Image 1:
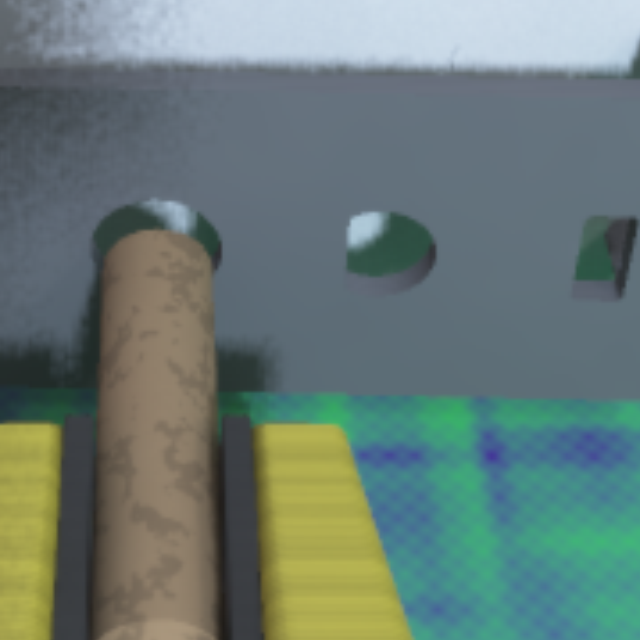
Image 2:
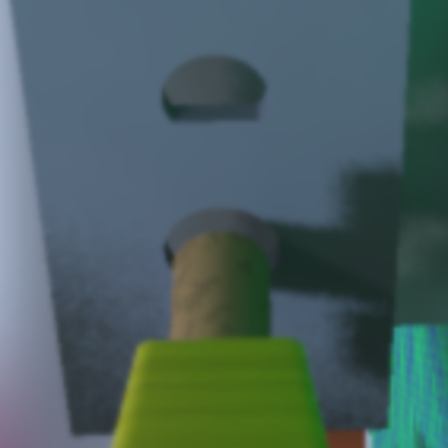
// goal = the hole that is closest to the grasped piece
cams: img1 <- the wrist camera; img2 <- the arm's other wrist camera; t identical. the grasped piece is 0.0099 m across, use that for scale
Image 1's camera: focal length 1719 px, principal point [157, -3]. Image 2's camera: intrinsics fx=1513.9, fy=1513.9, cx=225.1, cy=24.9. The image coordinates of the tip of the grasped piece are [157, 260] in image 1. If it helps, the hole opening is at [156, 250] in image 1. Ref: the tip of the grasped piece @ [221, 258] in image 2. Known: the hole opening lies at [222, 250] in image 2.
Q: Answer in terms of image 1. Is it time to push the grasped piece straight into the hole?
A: Yes. It's lined up and straight, so guide it straight in.
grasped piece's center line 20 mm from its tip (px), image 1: [157, 430]
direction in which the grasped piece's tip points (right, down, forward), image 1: [0.00, -0.57, 0.82]
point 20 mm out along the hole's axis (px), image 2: [221, 401]
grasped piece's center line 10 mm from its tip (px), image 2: [221, 328]
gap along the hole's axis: 0.0013 m
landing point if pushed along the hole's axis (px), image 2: [221, 249]
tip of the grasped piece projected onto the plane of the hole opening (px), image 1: [157, 250]
